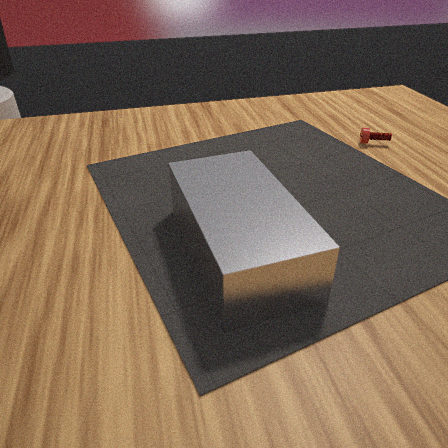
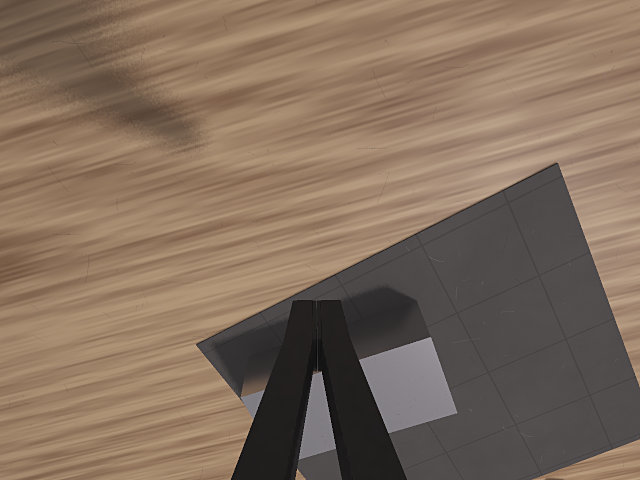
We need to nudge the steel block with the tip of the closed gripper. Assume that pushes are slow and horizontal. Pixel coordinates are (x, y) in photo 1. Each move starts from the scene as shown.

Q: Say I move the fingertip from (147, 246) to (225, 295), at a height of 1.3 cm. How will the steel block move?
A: It slides, and turns counterclockwise by about 10° (seen from above).

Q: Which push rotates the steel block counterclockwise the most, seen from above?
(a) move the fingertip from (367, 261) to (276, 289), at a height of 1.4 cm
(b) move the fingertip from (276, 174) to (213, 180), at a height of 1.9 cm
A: (b)

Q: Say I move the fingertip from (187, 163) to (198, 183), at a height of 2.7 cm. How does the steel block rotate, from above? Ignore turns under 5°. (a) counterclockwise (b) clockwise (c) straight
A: c

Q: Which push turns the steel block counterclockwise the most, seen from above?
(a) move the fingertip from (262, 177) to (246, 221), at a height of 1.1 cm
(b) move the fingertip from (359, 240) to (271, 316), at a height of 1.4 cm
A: (a)

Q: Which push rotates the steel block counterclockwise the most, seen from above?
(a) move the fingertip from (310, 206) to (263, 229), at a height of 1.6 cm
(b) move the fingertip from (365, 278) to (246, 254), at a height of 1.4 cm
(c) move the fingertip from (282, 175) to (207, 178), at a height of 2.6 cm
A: (c)

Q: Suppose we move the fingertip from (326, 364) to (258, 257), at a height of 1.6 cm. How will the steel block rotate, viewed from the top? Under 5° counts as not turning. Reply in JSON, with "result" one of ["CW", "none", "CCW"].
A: {"result": "none"}

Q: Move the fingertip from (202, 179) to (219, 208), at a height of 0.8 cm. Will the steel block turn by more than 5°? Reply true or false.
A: false
